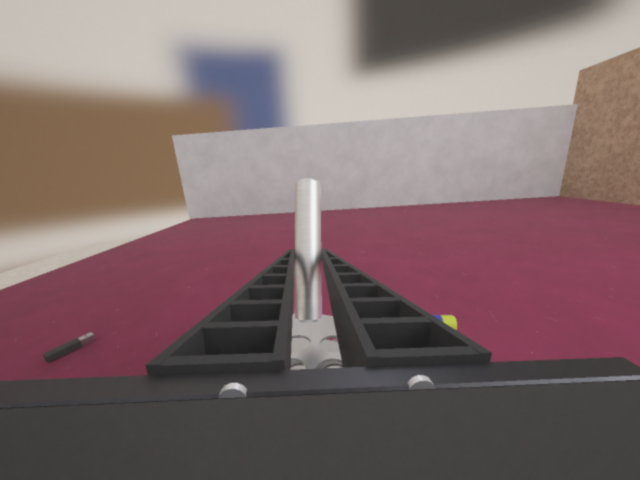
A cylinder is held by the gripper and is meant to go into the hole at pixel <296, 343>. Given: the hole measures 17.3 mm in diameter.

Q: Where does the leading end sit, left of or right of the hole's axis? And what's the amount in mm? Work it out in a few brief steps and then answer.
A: Leading end at (308, 320), hole at (296, 343)
Gap along the axis ≈ 14.1 mm
Pushed straight in, it lands at (309, 341)
Its miss has a component of 13.2 px right
Scale that way ≈ 1.63 px/mm
Offset = 13.2 / 1.63 = 8.1 mm
Answer: Right, 8.1 mm

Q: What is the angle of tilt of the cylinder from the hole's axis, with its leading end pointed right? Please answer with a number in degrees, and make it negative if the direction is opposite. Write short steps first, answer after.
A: Leading end at (308, 320)
50 mm back along its center line: (308, 238)
If it were straight, that would be at (302, 239)
The difference has a component of 6.5 px right
At about 1.67 px/mm, that's 6.5 / 1.67 = 3.9 mm
Its tail end leans asin(3.9 / 50) = 4° that way, so its leading end points left
Answer: -4

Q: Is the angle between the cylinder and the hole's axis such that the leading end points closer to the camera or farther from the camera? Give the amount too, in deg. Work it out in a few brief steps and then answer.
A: If it were straight, the cylinder would be seen about 62° from end-on
It's seen about 80° from end-on
Its tail end leans 80 - 62 = 18° farther from the camera, so its leading end points closer to the camera
Answer: Closer, 18°

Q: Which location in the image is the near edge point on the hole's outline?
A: (296, 351)

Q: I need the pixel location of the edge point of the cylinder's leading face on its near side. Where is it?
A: (309, 322)

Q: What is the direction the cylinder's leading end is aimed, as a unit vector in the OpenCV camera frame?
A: [0.01, 0.99, -0.13]

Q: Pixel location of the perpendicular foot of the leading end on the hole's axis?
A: (294, 322)
